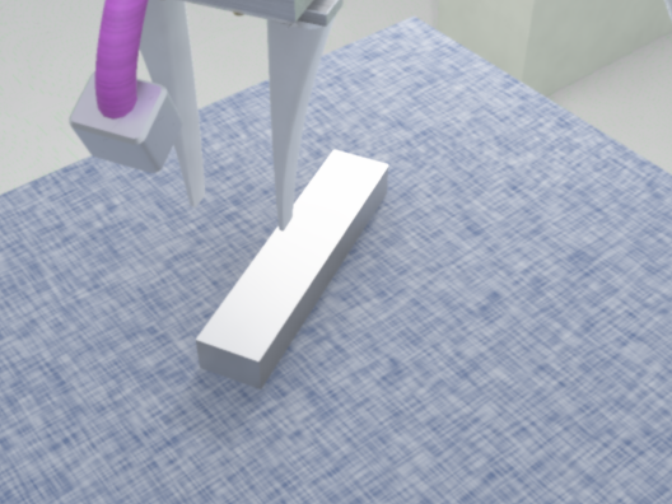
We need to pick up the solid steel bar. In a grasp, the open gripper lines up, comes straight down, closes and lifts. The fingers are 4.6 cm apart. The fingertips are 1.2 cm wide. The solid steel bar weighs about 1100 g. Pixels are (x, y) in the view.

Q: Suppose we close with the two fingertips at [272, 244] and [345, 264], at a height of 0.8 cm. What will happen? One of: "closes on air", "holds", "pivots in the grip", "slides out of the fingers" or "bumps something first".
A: holds
